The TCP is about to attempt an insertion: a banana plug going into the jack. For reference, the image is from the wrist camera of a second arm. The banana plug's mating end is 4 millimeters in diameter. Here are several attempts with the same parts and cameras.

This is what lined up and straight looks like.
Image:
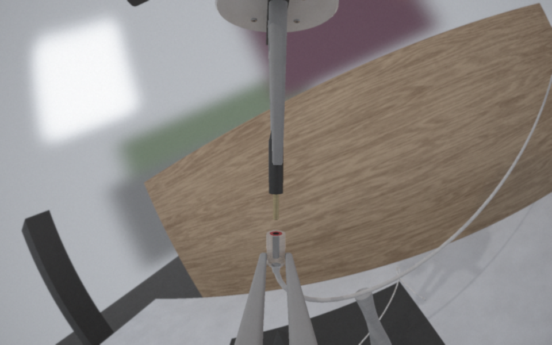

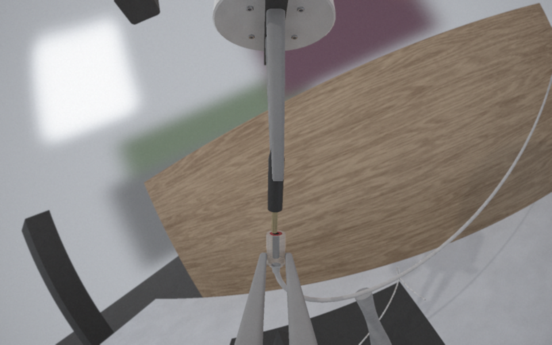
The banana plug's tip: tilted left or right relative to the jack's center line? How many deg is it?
left, 1°
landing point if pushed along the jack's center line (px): (274, 234)

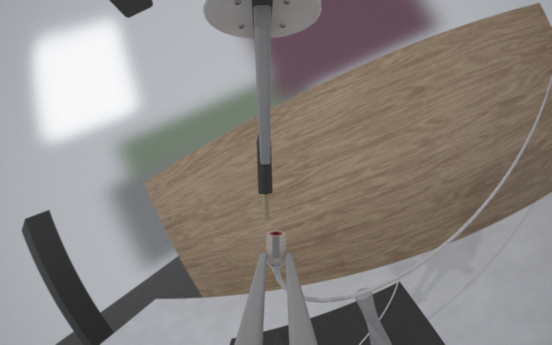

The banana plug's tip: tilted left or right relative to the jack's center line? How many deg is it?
right, 2°
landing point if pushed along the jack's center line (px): (266, 233)

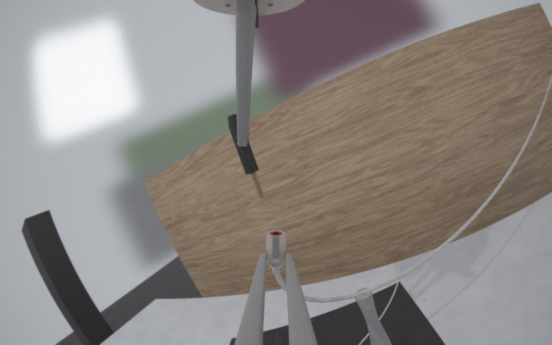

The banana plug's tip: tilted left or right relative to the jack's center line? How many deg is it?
right, 20°
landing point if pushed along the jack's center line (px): (262, 230)

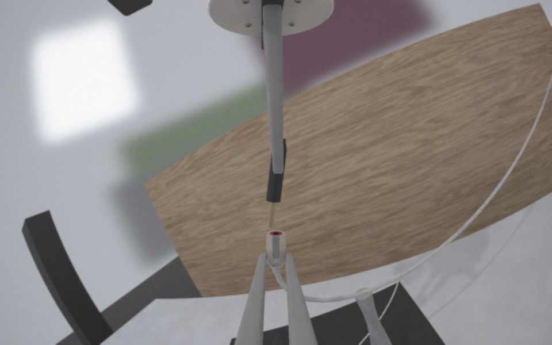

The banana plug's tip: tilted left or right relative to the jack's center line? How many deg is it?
left, 7°
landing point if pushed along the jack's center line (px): (270, 234)
